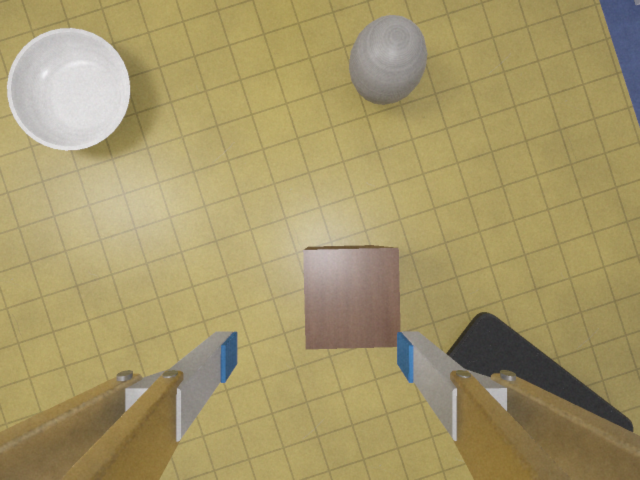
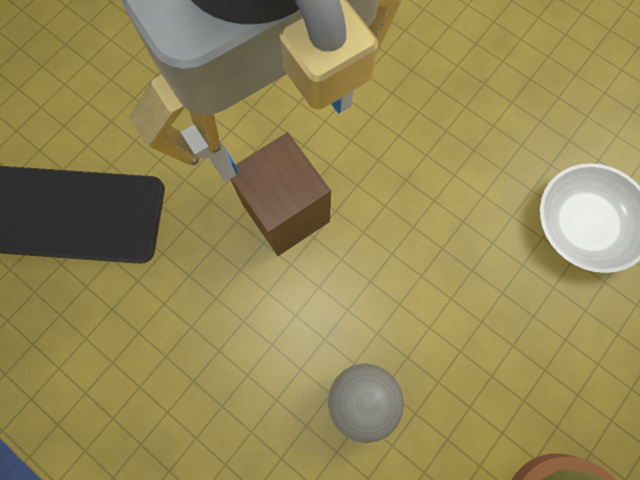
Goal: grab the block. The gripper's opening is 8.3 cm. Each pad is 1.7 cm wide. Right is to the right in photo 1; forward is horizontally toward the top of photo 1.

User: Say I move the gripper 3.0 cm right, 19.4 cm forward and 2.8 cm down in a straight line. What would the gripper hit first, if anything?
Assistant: Nothing
